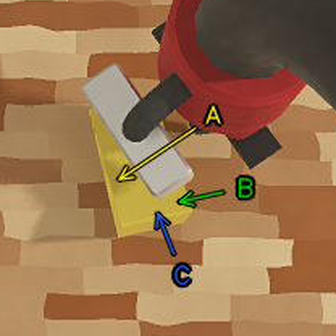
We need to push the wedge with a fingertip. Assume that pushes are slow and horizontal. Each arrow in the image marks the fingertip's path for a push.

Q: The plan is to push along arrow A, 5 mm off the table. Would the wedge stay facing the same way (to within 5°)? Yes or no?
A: No
